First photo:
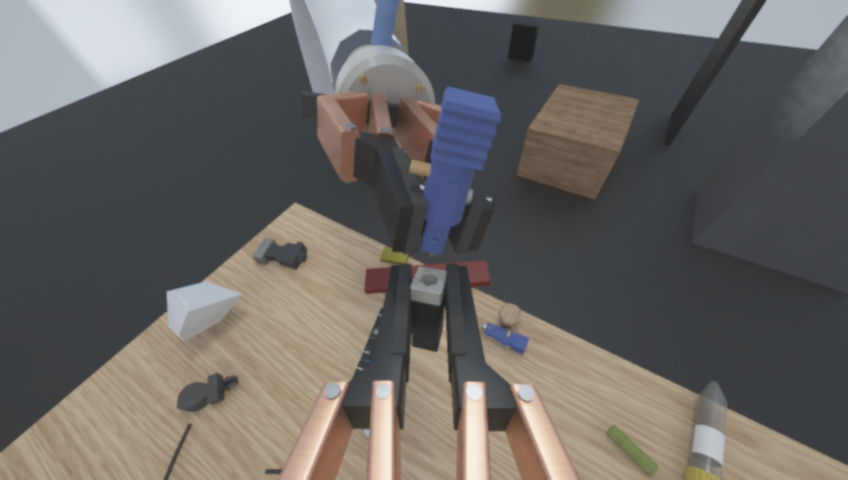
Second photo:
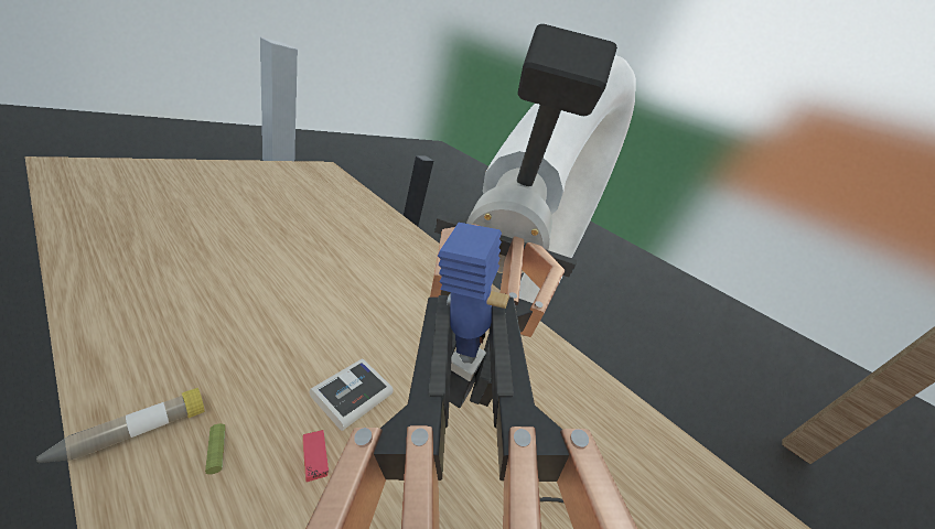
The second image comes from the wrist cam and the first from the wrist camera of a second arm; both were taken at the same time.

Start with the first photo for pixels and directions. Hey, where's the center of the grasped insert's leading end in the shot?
(428, 251)
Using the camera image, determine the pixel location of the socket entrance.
(429, 278)
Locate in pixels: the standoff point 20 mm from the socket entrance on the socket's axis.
(430, 239)
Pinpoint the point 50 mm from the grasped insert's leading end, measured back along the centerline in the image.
(464, 126)
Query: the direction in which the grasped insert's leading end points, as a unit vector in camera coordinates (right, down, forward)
[-0.20, 0.76, 0.62]
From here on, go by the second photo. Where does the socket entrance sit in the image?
(467, 355)
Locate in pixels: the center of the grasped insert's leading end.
(471, 350)
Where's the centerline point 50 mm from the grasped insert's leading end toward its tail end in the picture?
(470, 258)
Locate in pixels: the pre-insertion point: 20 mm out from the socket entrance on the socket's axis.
(475, 331)
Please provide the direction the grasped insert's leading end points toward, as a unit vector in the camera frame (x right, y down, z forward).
[0.01, 0.76, 0.65]
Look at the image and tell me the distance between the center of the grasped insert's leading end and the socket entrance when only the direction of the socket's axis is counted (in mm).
11.2 mm
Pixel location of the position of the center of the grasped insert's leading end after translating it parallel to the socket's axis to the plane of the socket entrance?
(466, 362)
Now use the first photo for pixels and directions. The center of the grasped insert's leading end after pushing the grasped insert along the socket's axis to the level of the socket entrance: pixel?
(428, 272)
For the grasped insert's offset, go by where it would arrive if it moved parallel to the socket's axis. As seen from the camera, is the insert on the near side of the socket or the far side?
far
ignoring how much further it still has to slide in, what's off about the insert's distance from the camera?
it's too far
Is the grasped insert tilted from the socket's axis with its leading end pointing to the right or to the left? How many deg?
left, 10.9 degrees
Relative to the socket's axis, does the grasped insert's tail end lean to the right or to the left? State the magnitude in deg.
right, 10.9 degrees
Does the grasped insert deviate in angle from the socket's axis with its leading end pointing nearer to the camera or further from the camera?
further
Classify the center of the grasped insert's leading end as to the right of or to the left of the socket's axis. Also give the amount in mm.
left, 0.6 mm
